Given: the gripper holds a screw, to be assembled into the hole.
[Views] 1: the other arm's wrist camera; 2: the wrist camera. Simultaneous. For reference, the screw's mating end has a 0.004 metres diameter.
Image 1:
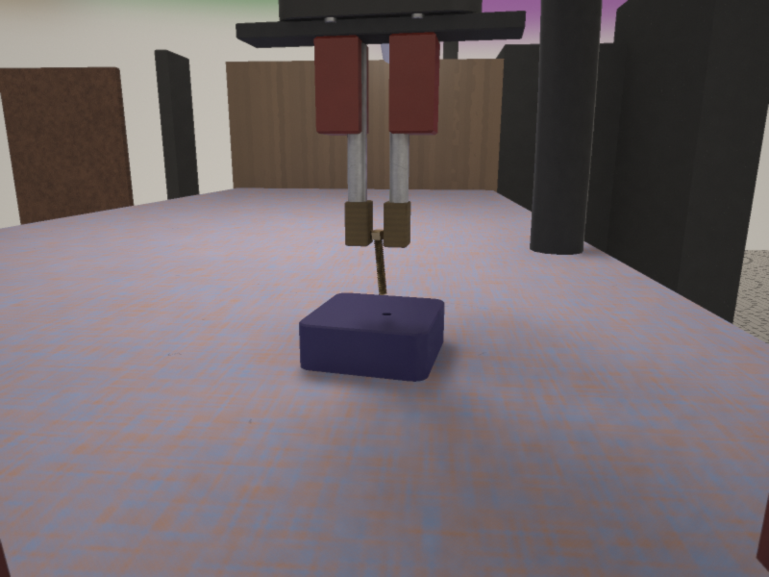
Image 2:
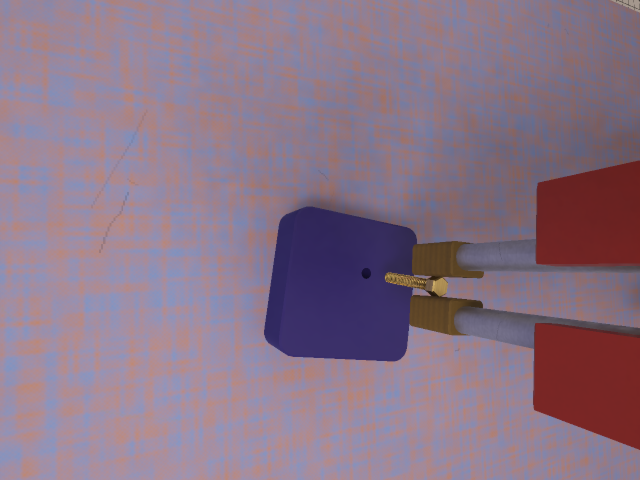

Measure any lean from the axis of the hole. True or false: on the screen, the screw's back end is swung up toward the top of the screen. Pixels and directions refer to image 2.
False

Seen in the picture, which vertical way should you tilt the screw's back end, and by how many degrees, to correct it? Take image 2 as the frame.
Up, 5°

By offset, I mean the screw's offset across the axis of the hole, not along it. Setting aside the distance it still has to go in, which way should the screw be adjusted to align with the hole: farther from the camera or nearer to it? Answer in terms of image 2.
Nearer

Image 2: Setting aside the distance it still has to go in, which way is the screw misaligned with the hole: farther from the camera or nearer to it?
Farther
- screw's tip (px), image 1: [382, 294]
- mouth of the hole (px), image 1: [386, 314]
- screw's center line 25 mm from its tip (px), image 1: [378, 238]
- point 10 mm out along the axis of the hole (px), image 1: [386, 293]
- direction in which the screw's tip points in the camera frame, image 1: [0.08, 0.97, 0.25]
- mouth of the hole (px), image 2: [366, 273]
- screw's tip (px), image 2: [388, 277]
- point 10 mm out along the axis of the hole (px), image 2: [379, 273]
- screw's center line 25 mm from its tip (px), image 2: [432, 285]
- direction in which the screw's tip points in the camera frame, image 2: [-0.42, -0.03, 0.91]
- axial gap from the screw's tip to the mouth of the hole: 10.4 mm
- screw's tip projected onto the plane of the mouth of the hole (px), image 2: [374, 276]
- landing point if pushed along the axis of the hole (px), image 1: [382, 316]
